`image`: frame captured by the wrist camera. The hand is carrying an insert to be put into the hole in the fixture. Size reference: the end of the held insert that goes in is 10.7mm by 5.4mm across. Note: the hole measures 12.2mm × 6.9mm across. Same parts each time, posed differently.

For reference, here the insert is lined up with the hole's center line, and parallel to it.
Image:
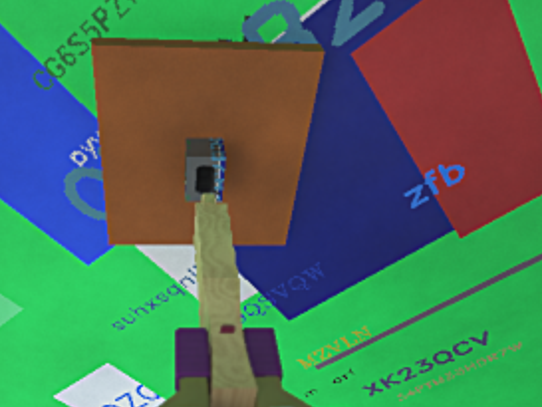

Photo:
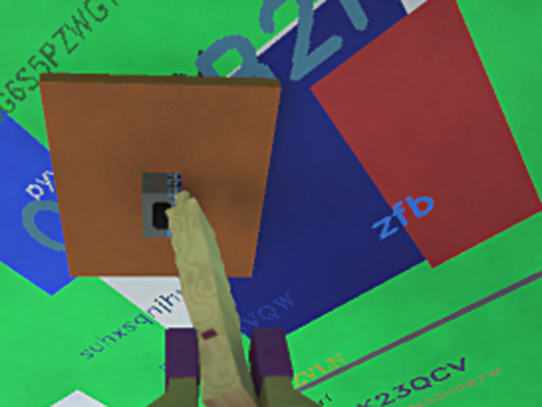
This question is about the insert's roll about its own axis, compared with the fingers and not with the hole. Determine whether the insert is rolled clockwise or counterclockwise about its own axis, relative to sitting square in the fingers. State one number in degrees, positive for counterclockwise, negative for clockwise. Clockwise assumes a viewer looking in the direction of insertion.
+27
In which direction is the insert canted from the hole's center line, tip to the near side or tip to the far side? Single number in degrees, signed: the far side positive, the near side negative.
-2
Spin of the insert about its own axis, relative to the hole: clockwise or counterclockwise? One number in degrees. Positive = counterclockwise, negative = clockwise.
+27
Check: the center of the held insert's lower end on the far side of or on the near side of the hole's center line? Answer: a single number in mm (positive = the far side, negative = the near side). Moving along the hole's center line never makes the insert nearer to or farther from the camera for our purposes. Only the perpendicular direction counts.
-8.2
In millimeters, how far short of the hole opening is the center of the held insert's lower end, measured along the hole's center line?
3.1 mm

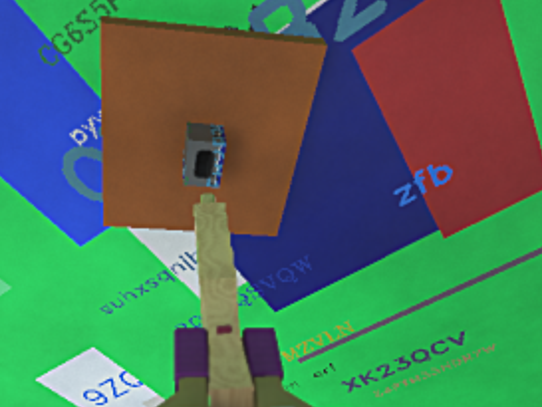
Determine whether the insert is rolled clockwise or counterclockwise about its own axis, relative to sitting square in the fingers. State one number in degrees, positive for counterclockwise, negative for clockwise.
+5
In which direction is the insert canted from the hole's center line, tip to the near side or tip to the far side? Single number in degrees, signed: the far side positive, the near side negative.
0
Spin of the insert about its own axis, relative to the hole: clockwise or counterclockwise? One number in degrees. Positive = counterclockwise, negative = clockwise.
+9
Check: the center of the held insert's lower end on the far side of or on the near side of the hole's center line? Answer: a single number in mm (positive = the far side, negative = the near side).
+2.2
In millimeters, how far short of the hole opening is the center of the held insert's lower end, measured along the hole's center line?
25.4 mm

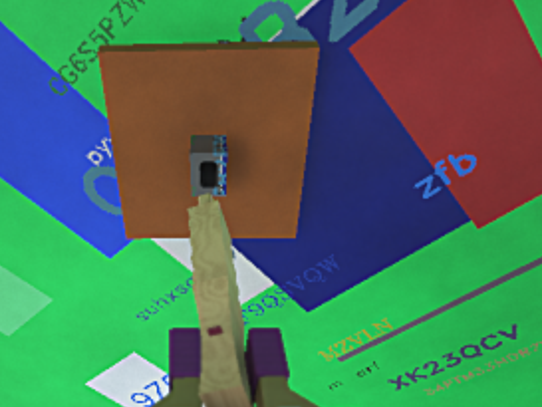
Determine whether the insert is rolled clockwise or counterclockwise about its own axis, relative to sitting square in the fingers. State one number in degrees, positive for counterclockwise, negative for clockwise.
+20
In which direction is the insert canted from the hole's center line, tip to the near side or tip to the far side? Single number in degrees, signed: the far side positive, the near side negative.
0
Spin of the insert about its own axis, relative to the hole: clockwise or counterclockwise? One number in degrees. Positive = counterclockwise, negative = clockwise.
+15
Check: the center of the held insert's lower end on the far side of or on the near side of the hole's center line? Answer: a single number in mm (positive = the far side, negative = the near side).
-4.7
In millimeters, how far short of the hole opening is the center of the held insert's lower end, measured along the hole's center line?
28.8 mm

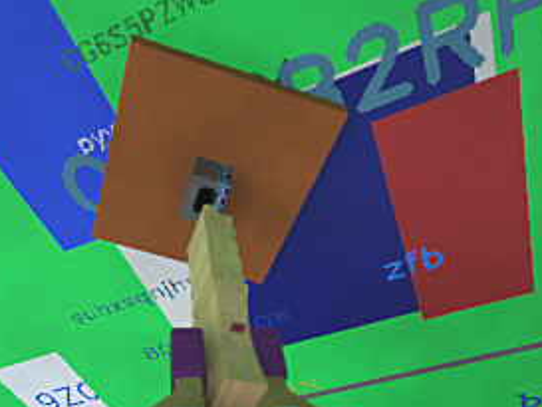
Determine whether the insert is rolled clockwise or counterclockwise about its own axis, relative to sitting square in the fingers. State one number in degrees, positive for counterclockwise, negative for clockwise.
-16
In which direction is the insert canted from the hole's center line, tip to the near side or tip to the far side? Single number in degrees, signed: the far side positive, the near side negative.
+3
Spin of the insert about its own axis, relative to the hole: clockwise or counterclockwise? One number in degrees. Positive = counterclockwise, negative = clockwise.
-2
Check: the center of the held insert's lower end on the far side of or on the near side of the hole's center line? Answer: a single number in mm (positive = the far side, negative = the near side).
-1.3
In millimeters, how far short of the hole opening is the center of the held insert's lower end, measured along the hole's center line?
12.4 mm

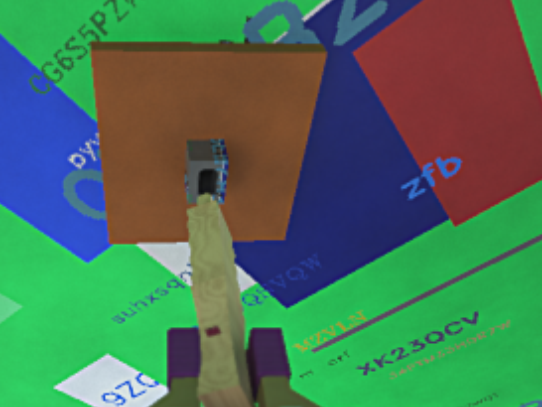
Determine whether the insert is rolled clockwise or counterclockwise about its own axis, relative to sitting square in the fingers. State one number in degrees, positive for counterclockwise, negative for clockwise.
+23
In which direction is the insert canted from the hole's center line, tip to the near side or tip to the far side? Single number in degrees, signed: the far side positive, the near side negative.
+4
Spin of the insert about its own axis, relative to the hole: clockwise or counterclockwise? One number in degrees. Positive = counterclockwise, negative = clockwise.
+23
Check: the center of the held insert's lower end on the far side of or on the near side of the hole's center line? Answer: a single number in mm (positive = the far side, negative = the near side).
-1.8
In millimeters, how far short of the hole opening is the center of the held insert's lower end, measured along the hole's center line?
15.8 mm

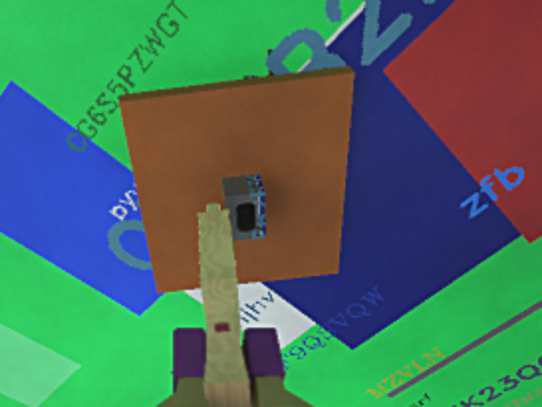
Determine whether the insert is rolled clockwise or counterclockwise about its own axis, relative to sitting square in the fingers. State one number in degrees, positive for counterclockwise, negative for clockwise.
+9
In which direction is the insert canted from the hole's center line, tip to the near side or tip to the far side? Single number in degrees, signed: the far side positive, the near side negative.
0
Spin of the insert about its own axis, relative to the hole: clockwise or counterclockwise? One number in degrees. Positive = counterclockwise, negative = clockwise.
0
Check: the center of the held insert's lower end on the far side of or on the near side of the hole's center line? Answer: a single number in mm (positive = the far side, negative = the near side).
-5.2
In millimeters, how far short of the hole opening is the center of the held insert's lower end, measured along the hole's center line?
2.3 mm

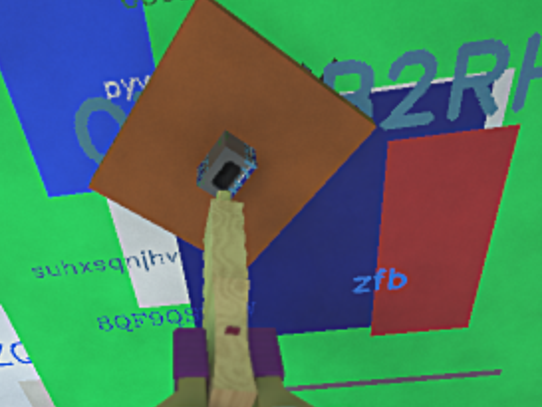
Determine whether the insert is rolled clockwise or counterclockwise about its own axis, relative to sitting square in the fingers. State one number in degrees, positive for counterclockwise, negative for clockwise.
-5
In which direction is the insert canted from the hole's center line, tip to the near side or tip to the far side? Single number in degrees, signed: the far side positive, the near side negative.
-4
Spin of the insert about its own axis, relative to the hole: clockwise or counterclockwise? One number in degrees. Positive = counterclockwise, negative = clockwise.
+25
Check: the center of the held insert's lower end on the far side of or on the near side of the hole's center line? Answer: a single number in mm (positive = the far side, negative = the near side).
+0.4
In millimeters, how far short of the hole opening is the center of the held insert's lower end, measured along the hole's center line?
18.5 mm
